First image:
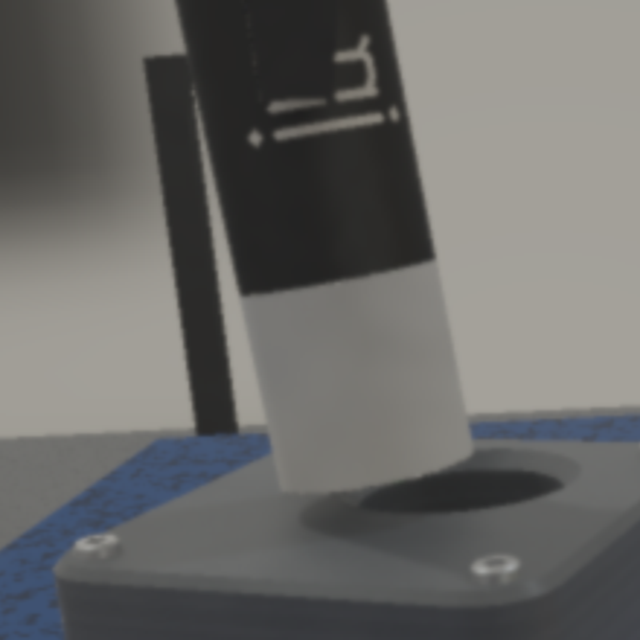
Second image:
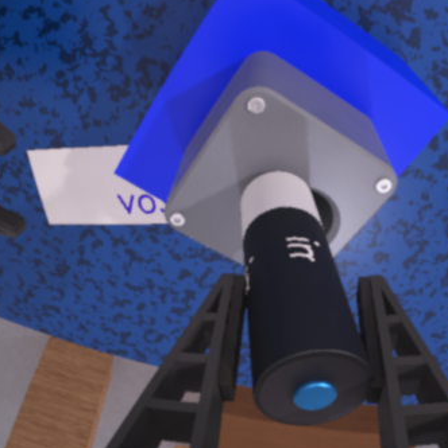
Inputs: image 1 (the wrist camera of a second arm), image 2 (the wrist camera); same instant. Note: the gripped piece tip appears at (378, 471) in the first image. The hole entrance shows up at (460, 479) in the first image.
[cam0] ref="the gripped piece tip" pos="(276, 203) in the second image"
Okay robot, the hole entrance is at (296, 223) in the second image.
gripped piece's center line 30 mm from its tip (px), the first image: (320, 191)
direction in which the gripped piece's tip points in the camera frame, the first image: [0.18, 0.96, 0.21]
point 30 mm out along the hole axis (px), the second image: (301, 289)
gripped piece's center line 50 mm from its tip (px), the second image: (299, 318)
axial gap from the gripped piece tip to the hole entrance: 3.5 mm
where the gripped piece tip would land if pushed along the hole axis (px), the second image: (276, 197)
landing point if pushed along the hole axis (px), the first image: (381, 503)
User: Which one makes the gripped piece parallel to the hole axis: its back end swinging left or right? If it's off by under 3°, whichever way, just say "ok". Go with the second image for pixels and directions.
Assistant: left
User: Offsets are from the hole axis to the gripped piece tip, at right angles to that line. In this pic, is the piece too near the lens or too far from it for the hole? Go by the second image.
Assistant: Too near
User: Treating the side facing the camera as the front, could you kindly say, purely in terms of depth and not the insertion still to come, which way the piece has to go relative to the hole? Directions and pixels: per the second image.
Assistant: Toward the back
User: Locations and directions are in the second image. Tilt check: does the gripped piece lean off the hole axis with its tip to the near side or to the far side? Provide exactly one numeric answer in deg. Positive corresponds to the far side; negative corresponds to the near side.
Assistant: 5
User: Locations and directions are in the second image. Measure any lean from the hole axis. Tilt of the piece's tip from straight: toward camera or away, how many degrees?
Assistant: Away, 5°
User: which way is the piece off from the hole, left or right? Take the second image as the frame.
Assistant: left
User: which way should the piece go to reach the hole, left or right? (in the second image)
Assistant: right
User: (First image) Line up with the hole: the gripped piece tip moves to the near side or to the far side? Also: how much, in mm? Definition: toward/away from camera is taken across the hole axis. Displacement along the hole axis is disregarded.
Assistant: far side, 7.0 mm
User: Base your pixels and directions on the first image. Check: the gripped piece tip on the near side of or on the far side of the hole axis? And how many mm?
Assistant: near side, 7.0 mm
